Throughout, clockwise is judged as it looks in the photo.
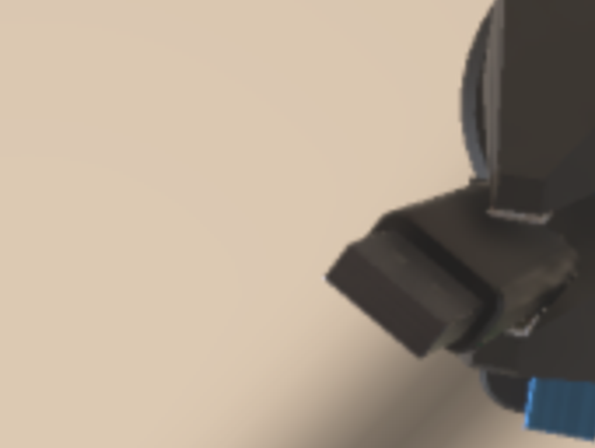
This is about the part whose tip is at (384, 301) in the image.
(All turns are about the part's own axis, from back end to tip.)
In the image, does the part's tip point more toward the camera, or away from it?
Toward

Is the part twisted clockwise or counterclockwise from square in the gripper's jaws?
Clockwise

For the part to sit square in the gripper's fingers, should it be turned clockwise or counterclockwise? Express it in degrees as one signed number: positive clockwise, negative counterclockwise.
-29
